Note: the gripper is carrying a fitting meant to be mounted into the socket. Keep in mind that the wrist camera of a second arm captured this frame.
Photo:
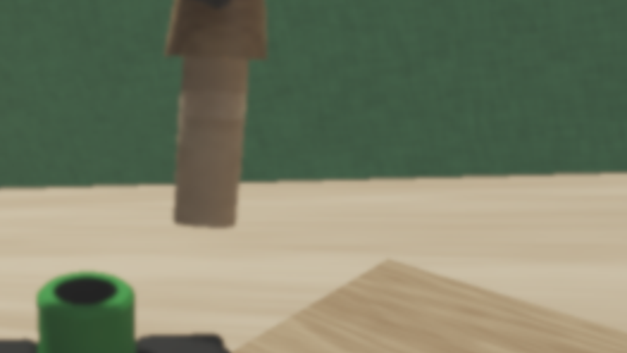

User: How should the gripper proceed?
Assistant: Tilt the fitting's back end 3.7 degrees to the left and 17.9 degrees toward the viewer, pivoting on its leading end. Move the fitting 9 mm to the left and 1 mm away from the viewer. Then push it straight in.

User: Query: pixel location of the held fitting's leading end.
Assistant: x=204, y=224

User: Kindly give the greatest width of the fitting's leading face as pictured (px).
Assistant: 64

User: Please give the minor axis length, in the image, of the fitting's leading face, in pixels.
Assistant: 7

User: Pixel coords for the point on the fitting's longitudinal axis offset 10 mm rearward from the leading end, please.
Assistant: x=213, y=87

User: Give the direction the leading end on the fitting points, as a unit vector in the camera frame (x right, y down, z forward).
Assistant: [-0.04, 0.98, 0.20]

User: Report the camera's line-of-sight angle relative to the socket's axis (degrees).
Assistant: 63.4

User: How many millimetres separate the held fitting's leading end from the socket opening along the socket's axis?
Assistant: 6 mm

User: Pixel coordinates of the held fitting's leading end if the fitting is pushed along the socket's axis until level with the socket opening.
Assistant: x=202, y=296
